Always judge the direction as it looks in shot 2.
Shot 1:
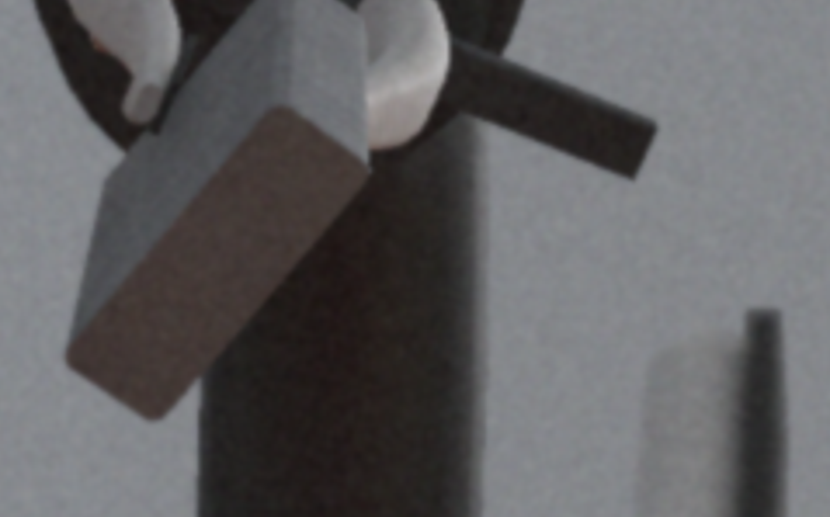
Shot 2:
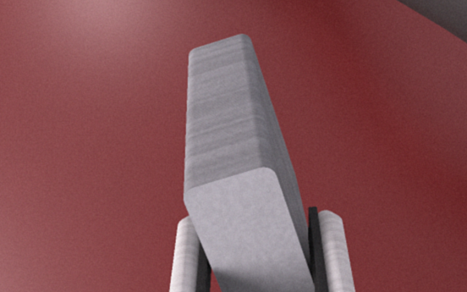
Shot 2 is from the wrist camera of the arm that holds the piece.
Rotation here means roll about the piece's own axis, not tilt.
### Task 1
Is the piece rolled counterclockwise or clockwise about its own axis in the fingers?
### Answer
counterclockwise
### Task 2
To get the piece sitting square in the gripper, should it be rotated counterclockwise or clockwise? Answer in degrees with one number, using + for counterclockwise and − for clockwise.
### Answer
-16
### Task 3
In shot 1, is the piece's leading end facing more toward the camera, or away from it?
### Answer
toward
